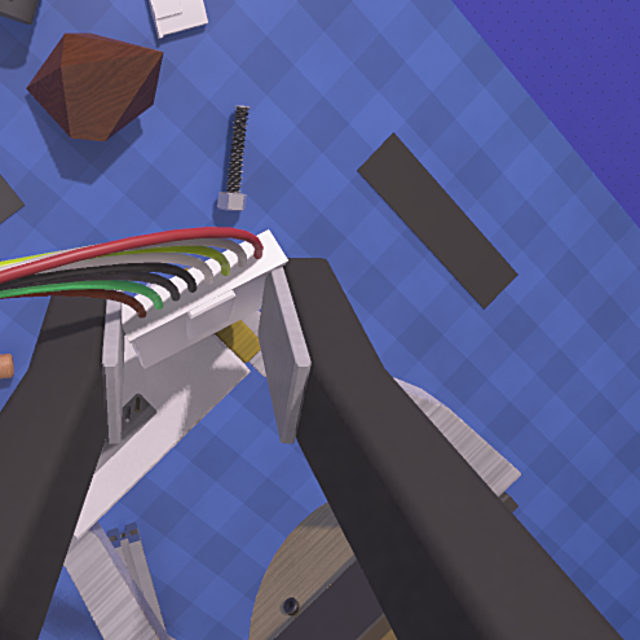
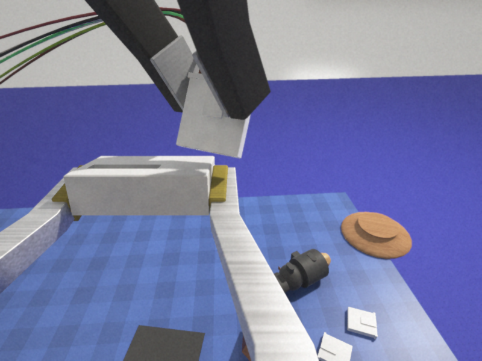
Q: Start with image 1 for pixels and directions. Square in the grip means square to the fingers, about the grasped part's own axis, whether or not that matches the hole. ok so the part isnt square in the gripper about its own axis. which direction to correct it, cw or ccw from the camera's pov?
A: cw

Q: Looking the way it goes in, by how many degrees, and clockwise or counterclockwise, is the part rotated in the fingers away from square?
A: It's rotated 27° counterclockwise away from square.

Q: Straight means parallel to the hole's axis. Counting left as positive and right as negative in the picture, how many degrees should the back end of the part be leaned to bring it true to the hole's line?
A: -3°

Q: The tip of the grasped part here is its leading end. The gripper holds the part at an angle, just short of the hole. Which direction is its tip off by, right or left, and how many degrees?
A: Right, 3 degrees

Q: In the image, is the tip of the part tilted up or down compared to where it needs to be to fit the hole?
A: down

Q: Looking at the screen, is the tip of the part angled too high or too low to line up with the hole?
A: Too low

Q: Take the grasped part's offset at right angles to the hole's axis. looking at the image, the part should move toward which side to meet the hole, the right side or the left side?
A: the left side

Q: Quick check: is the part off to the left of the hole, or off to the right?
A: It's off to the right.

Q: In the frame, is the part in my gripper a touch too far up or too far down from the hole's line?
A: up

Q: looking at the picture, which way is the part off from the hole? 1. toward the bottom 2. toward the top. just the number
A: 2

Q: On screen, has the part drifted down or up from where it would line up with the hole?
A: Up

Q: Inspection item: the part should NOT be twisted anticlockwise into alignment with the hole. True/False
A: False

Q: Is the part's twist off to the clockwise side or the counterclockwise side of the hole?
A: clockwise

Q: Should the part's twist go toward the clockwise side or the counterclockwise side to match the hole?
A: counterclockwise
